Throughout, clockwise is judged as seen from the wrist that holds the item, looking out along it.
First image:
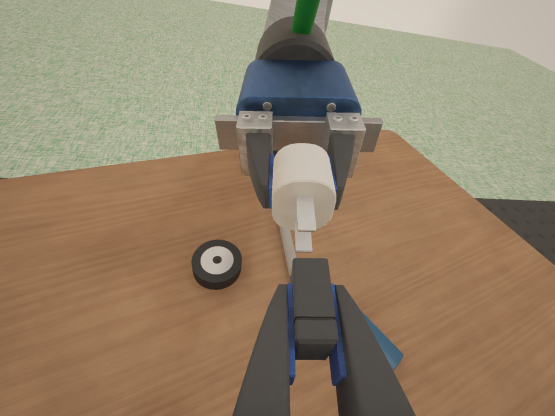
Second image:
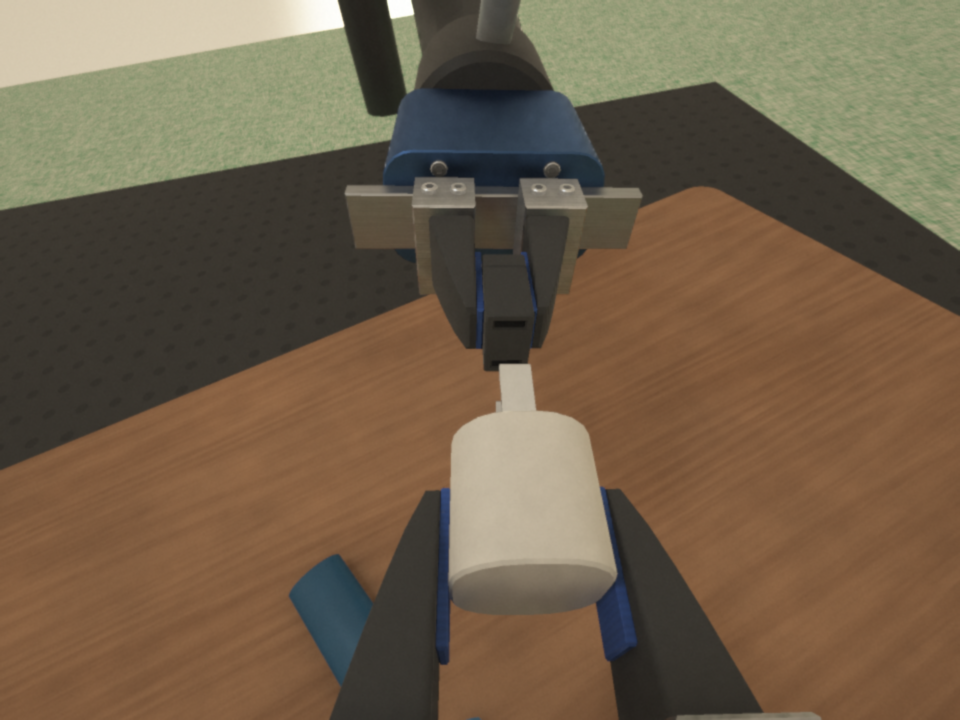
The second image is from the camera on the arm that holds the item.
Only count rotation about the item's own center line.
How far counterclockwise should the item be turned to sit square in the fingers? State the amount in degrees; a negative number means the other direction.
-0.1
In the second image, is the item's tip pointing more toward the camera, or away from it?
Away
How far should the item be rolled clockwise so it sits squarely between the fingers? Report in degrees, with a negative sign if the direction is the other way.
0.1
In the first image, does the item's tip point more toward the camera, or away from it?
Toward
